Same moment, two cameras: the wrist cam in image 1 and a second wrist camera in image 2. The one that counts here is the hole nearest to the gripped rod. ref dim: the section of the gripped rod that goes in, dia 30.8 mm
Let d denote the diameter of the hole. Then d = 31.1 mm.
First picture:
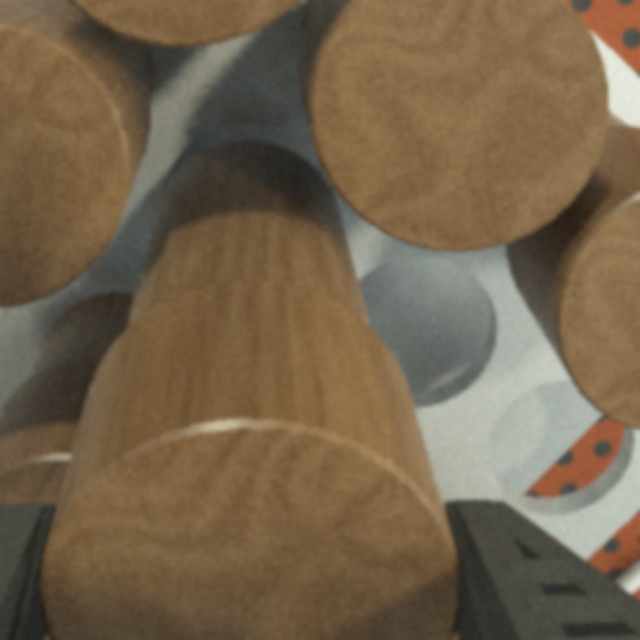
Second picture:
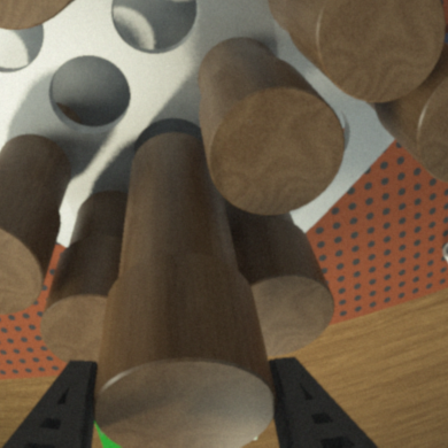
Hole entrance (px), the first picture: (248, 207)
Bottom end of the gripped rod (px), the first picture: (248, 230)
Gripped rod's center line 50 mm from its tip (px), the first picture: (248, 347)
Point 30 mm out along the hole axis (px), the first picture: (248, 261)
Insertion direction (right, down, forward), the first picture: [-0.03, -0.54, 0.84]
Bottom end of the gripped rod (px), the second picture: (173, 171)
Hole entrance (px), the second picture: (172, 155)
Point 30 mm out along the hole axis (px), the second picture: (174, 193)
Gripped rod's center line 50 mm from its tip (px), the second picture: (177, 252)
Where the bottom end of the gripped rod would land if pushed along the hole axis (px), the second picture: (172, 155)
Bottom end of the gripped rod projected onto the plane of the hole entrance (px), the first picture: (248, 207)
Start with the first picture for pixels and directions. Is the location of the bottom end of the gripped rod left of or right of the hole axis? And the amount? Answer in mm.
0.0 mm
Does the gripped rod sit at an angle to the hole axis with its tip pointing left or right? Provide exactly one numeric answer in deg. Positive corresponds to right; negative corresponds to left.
0.0
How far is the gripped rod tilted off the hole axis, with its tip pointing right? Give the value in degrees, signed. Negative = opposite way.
0.0
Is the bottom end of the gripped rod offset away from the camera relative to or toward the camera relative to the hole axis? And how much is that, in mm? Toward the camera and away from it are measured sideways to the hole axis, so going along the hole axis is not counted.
0.0 mm
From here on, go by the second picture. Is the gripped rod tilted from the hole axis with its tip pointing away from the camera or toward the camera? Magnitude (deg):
Away, 0.1 degrees
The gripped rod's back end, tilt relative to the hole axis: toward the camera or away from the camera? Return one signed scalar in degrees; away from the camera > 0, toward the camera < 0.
-0.1
